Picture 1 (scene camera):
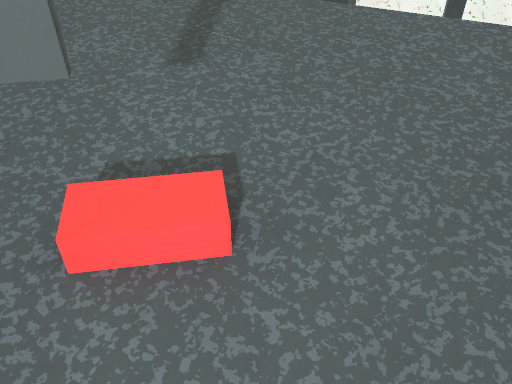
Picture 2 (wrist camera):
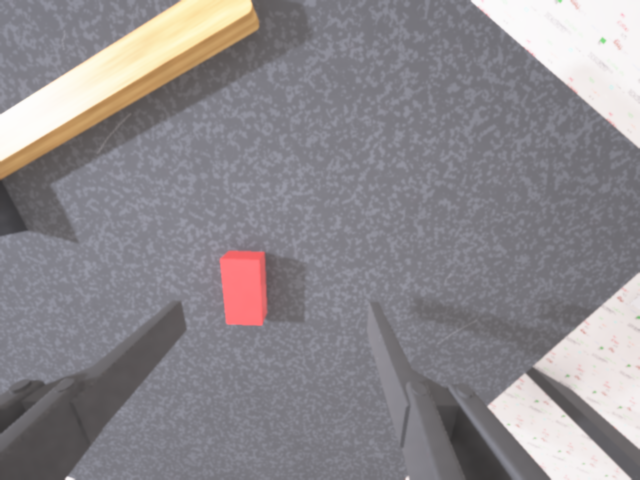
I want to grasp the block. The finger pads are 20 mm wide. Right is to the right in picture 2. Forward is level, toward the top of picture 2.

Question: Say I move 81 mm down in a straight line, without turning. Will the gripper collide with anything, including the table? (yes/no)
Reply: yes
